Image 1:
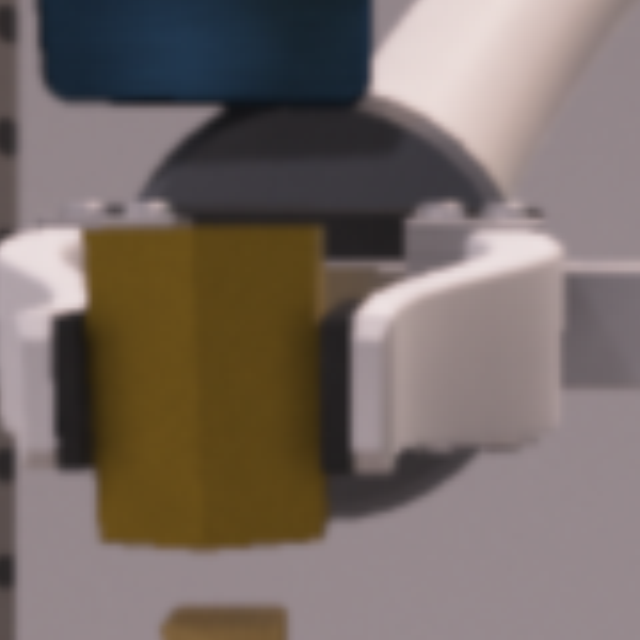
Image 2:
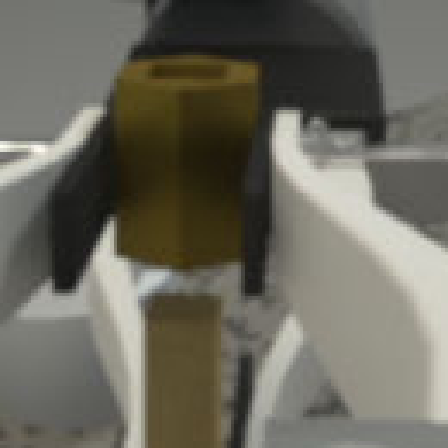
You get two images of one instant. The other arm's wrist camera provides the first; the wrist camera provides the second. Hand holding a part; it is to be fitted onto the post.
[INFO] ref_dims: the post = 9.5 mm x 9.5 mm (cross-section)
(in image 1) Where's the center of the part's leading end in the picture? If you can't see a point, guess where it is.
(217, 533)
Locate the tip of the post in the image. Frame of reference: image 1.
(225, 616)
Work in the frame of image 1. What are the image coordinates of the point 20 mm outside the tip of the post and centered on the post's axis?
(217, 365)
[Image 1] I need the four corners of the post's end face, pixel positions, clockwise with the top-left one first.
(174, 606), (287, 606), (279, 627), (159, 627)
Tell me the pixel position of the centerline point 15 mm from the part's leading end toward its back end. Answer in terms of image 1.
(210, 338)
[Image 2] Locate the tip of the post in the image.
(183, 307)
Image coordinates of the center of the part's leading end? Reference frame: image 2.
(186, 246)
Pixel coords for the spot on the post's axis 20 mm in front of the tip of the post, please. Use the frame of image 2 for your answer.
(183, 156)
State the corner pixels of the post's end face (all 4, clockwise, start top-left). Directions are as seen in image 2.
(151, 293), (223, 294), (217, 323), (141, 321)
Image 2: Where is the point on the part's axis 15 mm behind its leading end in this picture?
(187, 134)
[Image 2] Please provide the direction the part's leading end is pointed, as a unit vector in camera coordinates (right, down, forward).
[-0.02, 0.98, 0.20]
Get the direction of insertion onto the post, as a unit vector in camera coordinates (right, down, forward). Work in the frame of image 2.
[-0.01, 0.98, 0.20]
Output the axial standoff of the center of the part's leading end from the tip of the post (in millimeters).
7.2
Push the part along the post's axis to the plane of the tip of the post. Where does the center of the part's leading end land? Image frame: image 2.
(187, 299)
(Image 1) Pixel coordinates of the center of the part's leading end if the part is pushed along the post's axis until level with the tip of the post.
(220, 623)
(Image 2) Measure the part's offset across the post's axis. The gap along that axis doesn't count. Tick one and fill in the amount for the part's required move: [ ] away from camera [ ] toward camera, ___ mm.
Toward camera, 2.9 mm
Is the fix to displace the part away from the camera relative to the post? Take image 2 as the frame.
No
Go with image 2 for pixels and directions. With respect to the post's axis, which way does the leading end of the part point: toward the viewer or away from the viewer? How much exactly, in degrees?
0°
